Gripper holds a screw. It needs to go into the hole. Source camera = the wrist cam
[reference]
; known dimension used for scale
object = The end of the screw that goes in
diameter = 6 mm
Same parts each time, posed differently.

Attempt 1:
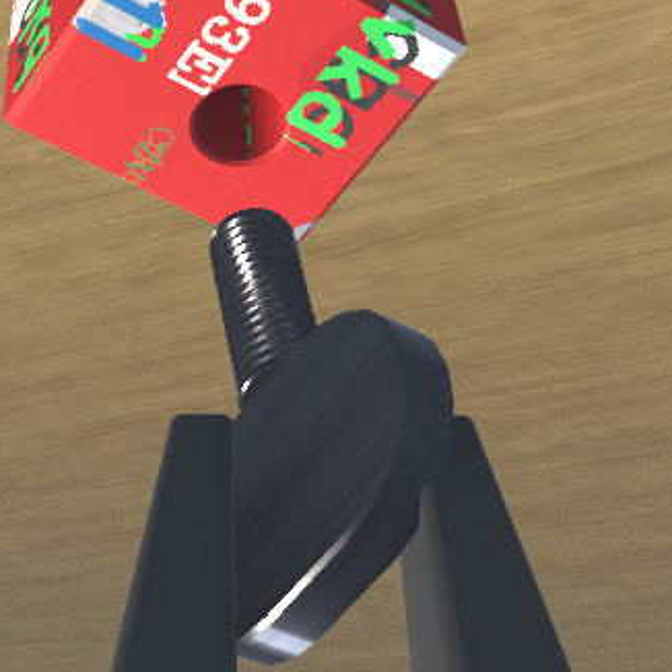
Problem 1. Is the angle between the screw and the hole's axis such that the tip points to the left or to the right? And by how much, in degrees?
5° left
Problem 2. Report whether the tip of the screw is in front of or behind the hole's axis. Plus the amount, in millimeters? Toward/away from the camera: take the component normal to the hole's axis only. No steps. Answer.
3.3 mm behind
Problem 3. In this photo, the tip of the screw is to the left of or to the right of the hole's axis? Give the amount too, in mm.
0.1 mm right
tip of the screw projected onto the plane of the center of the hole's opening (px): [244, 162]
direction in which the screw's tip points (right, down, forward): [-0.13, -0.63, 0.77]

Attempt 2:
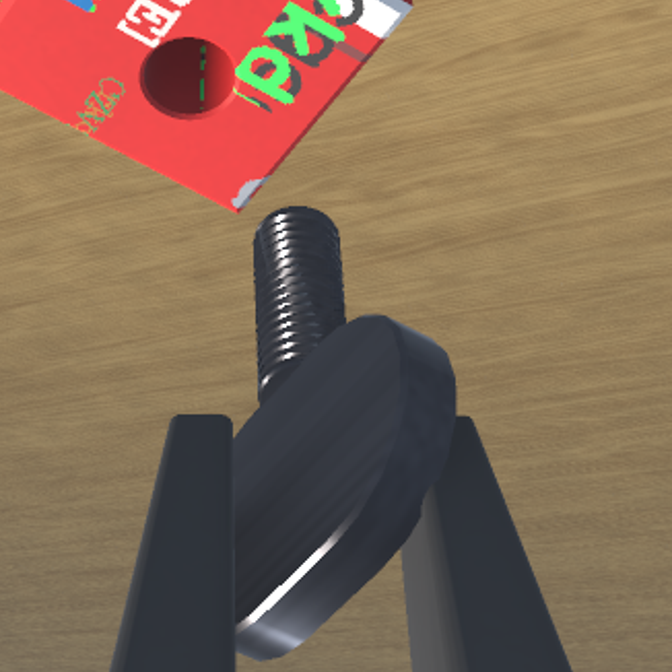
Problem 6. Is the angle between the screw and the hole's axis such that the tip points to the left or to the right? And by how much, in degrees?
1° left
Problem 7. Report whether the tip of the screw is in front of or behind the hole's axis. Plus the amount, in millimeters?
4.6 mm behind
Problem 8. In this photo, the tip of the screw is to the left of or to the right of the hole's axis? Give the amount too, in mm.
7.5 mm right
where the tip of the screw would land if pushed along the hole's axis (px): [292, 130]
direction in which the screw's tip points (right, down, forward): [-0.01, -0.64, 0.77]

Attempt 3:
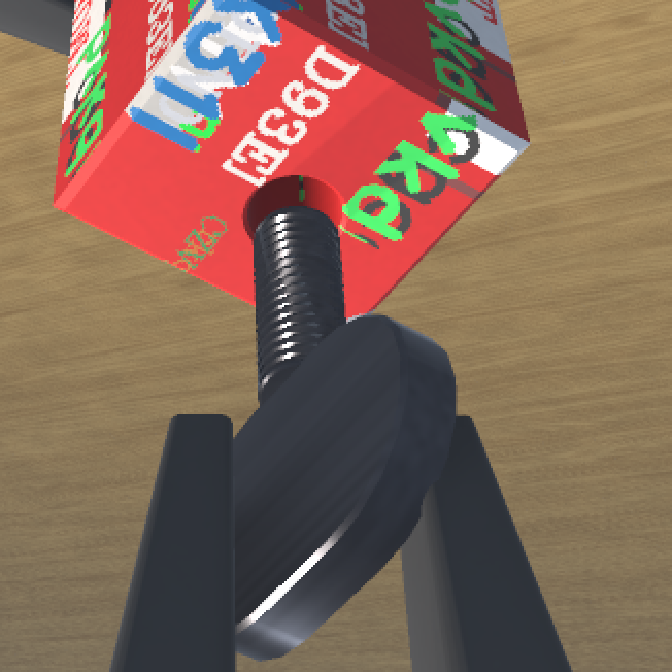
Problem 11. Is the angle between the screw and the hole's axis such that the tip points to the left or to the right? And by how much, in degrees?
0°
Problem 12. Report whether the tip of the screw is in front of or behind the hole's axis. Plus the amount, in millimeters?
0.0 mm
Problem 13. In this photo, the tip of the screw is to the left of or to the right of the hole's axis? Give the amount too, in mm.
0.0 mm
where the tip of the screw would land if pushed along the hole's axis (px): [295, 216]
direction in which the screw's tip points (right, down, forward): [-0.01, -0.64, 0.77]

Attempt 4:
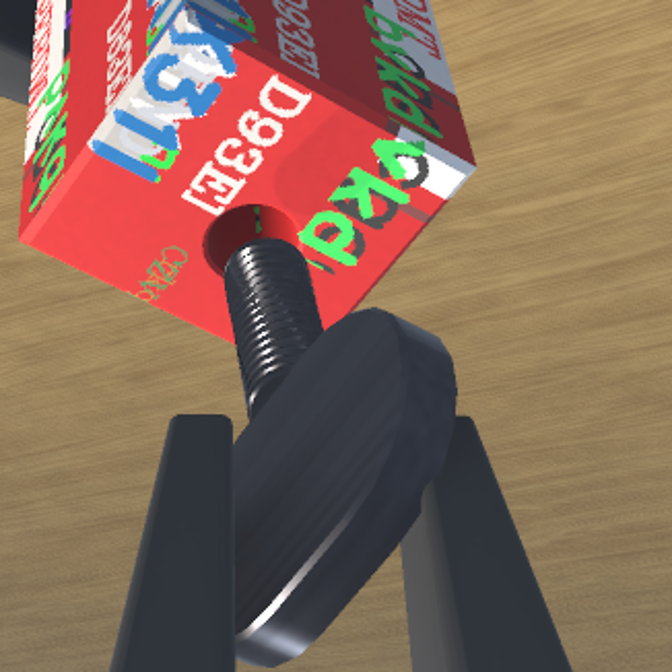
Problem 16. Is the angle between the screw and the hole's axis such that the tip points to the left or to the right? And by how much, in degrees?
3° left
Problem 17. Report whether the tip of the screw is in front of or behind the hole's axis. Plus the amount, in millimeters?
1.2 mm in front
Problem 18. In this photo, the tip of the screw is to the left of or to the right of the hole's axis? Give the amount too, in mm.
0.7 mm right
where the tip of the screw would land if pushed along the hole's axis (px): [260, 230]
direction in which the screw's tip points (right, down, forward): [-0.10, -0.53, 0.84]

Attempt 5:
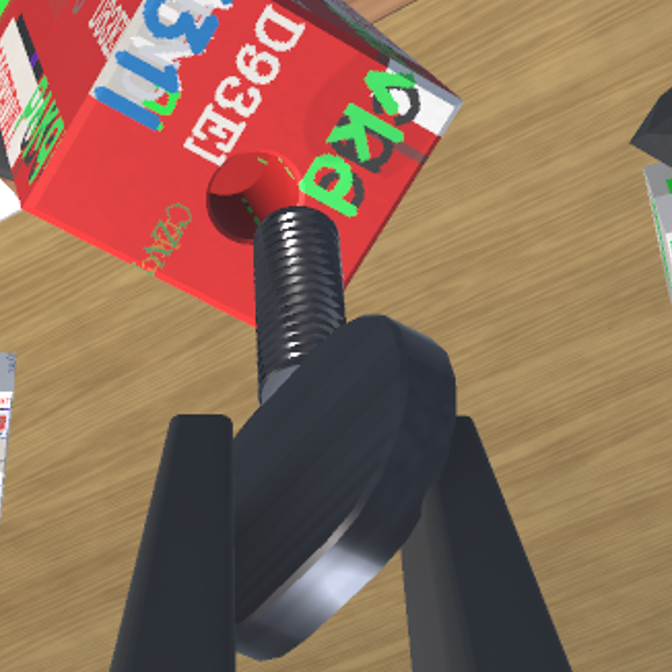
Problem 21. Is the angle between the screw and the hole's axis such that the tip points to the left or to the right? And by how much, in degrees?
10° right
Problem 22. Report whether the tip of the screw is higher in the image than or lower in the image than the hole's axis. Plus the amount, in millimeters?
0.4 mm lower
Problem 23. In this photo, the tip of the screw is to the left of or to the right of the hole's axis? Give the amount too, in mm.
1.2 mm right
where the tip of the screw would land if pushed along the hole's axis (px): [272, 201]
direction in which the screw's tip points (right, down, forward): [-0.01, -0.64, 0.77]
